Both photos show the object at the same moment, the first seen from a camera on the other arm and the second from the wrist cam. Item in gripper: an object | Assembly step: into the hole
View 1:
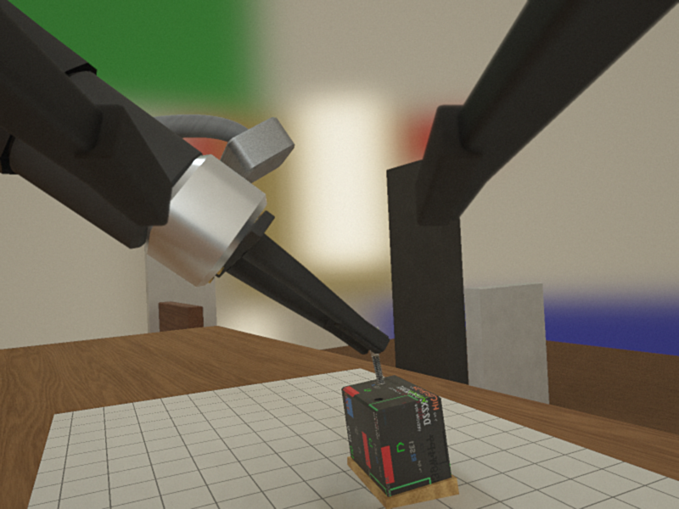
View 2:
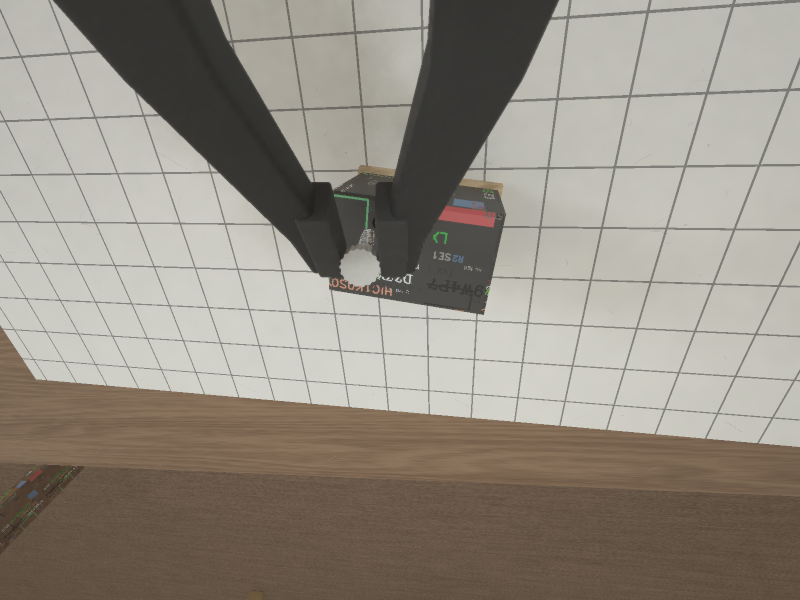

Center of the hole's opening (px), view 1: (378, 399)
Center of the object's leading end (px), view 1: (381, 383)
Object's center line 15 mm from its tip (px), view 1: (376, 360)
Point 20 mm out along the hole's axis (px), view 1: (374, 368)
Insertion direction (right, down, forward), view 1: [0.14, 0.99, 0.01]
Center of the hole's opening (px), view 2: (379, 223)
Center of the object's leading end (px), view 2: (368, 234)
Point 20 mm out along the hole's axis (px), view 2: (367, 237)
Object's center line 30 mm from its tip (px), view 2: (361, 262)
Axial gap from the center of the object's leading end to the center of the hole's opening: 9.8 mm
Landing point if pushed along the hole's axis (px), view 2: (374, 227)
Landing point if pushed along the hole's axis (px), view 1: (383, 399)

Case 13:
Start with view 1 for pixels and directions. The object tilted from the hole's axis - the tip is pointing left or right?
Right

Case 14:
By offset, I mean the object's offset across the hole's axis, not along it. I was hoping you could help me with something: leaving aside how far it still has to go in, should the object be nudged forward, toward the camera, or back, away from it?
back

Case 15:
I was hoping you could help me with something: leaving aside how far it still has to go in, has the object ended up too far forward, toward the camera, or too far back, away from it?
forward

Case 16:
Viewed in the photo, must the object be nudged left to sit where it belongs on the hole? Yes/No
Yes

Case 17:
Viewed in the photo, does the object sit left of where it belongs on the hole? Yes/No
No

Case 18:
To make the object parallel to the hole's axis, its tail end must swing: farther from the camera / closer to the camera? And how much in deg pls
Closer, 8°

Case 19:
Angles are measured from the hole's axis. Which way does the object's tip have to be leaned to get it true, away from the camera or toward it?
Away
